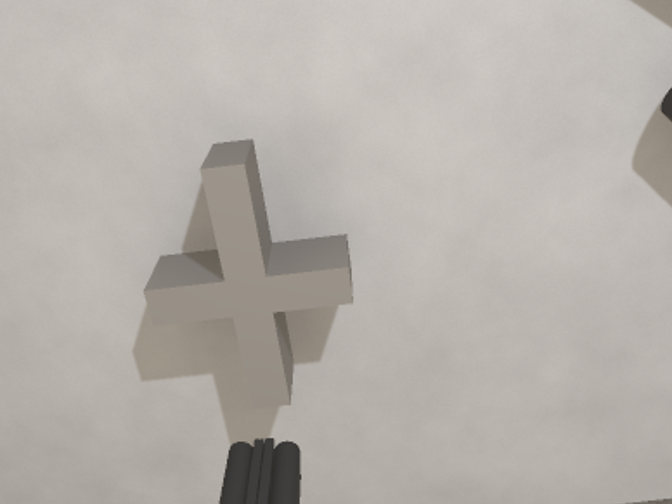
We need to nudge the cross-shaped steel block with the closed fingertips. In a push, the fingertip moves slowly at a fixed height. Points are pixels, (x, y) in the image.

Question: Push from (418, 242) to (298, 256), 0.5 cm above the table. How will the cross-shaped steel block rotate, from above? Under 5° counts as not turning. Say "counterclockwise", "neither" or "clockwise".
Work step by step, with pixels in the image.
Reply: In the image, it goes mostly left.
The center of mass is at (253, 278). Projected to the push's height, it's at (255, 266).
The push's line passes through the center of mass.
Pushing left, through the center of mass, slides it with almost no turn.
Answer: neither
